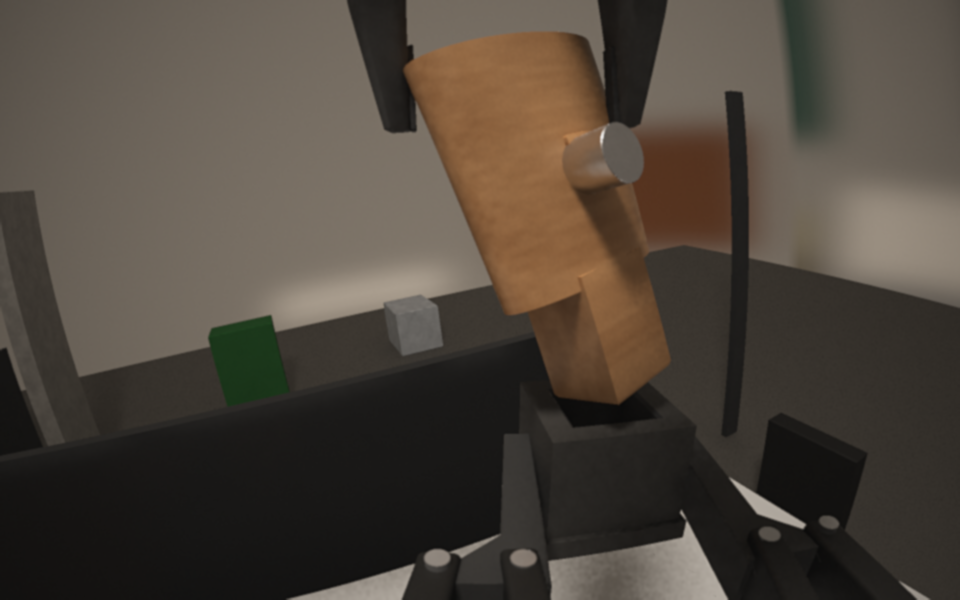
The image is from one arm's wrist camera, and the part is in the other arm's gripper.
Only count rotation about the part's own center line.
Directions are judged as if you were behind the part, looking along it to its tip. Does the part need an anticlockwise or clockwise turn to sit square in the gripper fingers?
clockwise

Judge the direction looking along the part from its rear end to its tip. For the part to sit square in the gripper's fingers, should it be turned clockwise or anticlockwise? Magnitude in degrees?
28° clockwise

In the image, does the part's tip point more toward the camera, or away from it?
away

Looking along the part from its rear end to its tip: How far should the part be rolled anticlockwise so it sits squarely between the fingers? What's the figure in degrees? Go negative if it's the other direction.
-28
